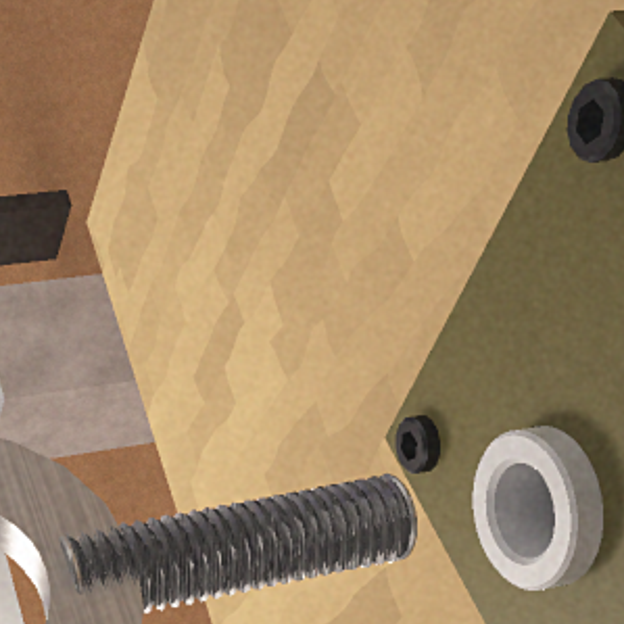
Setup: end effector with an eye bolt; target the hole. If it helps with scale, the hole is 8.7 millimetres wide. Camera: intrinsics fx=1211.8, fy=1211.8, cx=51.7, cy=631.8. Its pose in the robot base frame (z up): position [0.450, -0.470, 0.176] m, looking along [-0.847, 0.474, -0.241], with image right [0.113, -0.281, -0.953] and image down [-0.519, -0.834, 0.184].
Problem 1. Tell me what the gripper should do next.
Tilt the eye bolt's rear end 2 degrees toward the viewer, pivoting on its tip. Shift the eye bolt 1.6 mm toward the bottom of the picture and 0.8 mm toward the viewer. Then guide it straight in.
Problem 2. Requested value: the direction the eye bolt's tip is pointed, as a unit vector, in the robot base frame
[0.04, -0.01, -1.00]
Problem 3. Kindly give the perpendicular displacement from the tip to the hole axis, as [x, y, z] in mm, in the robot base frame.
[-0.1, -1.7, 0.0]
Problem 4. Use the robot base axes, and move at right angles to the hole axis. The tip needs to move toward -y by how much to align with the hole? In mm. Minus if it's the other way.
1.7
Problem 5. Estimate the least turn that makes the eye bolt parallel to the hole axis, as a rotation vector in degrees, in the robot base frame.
[1, 2, 0]
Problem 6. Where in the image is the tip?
(396, 516)
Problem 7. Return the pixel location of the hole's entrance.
(518, 511)
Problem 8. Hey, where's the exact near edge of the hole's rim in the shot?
(549, 506)
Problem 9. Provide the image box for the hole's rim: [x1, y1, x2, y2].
[489, 464, 550, 559]
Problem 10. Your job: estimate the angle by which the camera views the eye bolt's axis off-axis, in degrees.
62
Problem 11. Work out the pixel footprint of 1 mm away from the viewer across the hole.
6.9
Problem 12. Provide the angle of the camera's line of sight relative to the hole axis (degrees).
54
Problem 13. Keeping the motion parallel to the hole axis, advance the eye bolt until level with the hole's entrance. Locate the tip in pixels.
(510, 495)
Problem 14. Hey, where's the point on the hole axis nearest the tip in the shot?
(403, 533)
